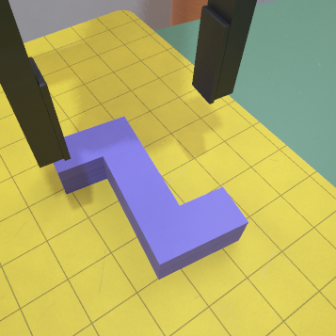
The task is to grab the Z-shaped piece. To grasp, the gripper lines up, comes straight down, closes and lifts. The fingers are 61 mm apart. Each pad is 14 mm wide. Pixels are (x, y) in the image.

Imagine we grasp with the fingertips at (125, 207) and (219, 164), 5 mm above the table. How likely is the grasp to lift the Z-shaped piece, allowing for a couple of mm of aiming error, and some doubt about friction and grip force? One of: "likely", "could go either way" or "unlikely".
could go either way
